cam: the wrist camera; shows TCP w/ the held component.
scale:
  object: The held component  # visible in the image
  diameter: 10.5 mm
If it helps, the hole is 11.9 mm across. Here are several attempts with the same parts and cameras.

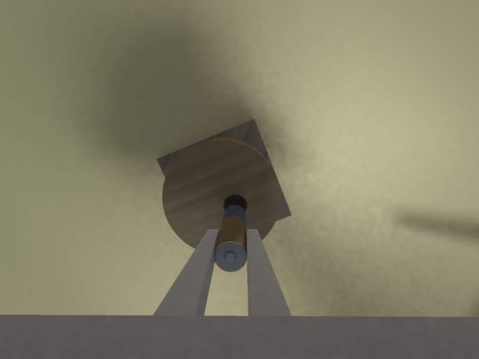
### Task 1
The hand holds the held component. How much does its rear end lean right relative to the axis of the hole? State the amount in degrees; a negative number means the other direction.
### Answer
0

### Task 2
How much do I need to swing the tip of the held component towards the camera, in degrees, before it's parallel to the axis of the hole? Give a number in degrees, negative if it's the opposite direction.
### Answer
0

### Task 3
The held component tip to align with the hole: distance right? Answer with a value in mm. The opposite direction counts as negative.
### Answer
-0.3
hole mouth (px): [235, 205]
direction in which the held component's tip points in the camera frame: [0.02, -0.18, 0.98]

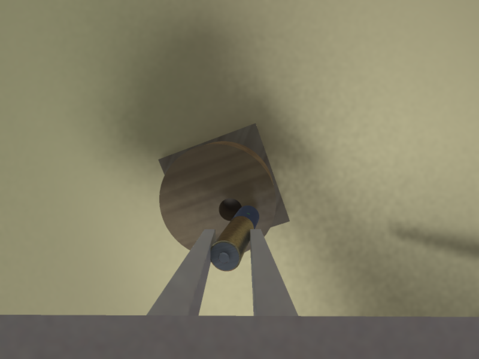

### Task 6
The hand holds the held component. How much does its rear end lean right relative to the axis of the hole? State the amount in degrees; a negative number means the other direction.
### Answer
-7

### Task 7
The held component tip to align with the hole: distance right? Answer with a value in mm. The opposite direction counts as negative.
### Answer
-9.1
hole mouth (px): [230, 209]
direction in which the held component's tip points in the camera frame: [0.20, -0.17, 0.96]
